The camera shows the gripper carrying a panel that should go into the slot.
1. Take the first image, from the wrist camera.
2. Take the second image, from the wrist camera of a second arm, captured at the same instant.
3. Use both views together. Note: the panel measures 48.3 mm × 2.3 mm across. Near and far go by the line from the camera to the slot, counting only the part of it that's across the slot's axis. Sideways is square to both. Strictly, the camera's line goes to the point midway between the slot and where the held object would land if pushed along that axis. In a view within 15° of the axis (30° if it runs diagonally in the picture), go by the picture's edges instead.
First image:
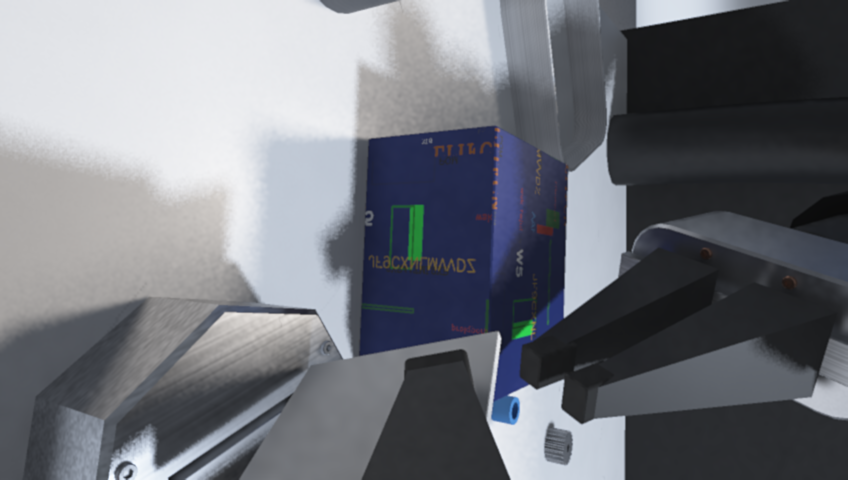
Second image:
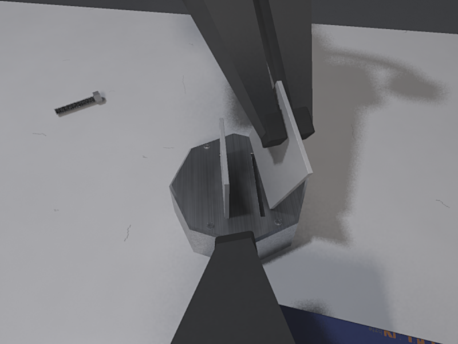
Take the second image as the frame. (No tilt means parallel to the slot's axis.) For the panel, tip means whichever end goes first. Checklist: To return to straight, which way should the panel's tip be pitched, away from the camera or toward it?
The tip should be pitched 14.1° toward the camera.
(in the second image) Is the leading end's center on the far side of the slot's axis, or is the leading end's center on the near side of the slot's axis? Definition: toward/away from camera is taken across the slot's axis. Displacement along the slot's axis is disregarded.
far side
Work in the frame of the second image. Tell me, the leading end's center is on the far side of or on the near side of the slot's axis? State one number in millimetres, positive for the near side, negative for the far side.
-2.4
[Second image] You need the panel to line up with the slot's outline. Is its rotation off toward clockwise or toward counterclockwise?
It's off toward counterclockwise.
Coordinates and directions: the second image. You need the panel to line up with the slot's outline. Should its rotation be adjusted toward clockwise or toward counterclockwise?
It should be adjusted toward clockwise.
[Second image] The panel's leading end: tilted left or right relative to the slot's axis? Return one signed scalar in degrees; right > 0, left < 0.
-13.4
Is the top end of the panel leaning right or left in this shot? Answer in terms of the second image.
Right.
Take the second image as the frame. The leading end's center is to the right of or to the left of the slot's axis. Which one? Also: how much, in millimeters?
right, 1.0 mm
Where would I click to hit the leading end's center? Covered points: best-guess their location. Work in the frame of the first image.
(273, 430)
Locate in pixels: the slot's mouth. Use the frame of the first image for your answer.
(255, 424)
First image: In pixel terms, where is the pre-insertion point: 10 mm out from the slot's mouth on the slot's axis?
(284, 431)
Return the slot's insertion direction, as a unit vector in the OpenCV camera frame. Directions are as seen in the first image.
[-0.85, -0.01, 0.53]
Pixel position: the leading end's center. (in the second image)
(260, 170)
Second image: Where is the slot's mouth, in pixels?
(257, 182)
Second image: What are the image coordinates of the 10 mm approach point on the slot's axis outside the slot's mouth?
(258, 172)
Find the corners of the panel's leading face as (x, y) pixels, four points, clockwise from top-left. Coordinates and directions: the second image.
(248, 135), (252, 135), (273, 208), (269, 209)
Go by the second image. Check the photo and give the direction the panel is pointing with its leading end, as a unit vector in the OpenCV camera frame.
[-0.20, 0.38, 0.90]
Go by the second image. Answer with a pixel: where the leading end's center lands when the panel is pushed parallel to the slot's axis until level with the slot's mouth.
(259, 179)
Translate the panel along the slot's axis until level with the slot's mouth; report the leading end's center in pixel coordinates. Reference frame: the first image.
(248, 423)
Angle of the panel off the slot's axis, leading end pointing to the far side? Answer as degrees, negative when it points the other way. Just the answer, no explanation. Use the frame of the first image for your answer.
-5.8
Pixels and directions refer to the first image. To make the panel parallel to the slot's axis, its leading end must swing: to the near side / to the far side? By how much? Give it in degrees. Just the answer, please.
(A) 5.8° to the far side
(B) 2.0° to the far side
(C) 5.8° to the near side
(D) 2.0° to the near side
A
